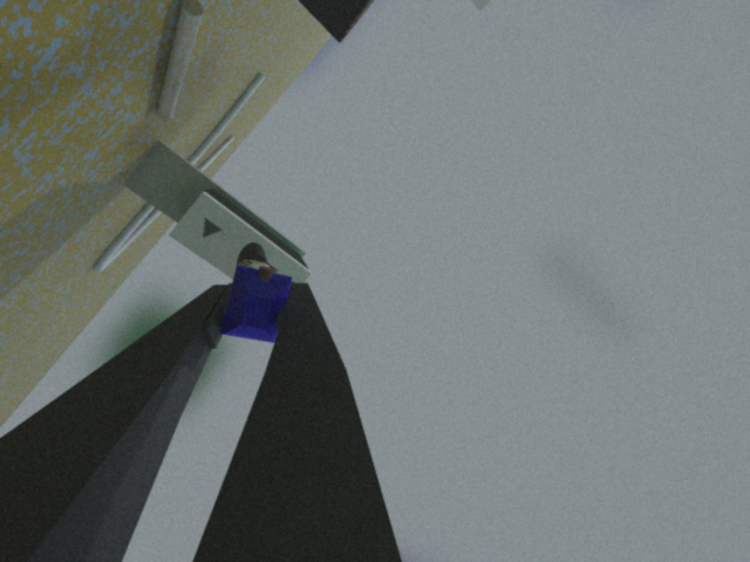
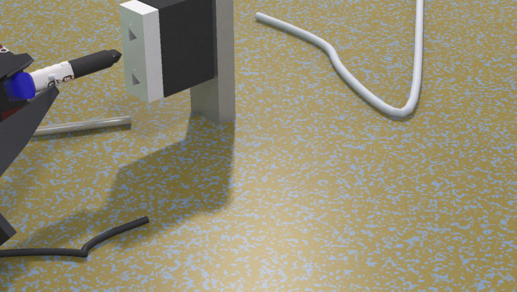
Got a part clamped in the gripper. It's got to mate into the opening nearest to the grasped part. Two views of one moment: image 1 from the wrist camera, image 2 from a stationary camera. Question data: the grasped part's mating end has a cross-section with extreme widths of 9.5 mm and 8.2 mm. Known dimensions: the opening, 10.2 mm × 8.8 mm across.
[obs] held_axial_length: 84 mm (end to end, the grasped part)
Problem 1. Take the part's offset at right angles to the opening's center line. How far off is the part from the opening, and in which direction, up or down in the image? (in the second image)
9 mm down

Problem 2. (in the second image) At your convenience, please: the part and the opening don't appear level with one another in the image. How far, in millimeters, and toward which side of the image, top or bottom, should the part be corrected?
Toward the top, 9 mm

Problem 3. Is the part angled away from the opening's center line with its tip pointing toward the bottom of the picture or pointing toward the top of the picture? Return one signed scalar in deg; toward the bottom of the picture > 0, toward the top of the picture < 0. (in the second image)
1

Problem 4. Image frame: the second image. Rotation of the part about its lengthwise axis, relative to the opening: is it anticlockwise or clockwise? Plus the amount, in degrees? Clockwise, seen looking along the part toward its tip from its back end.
24 deg anticlockwise

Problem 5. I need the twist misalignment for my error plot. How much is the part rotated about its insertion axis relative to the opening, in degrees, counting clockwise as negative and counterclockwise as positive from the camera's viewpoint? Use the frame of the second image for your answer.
24°

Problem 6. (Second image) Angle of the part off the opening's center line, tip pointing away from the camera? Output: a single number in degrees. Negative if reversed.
1

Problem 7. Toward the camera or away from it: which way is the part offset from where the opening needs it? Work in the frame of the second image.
Away

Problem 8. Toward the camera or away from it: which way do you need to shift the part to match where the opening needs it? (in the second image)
Toward
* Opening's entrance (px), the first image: (267, 269)
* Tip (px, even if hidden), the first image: (250, 257)
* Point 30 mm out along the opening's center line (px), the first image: (269, 283)
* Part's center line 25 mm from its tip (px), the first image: (252, 269)
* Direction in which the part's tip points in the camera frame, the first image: [-0.30, -0.24, 0.92]
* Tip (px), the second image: (118, 54)
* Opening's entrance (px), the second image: (131, 35)
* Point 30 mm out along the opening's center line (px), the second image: (94, 48)
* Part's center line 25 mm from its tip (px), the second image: (88, 64)
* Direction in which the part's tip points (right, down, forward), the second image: [0.73, -0.32, 0.61]
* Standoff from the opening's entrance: 10 mm
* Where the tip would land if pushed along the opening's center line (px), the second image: (131, 50)
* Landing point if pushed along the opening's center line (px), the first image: (250, 254)
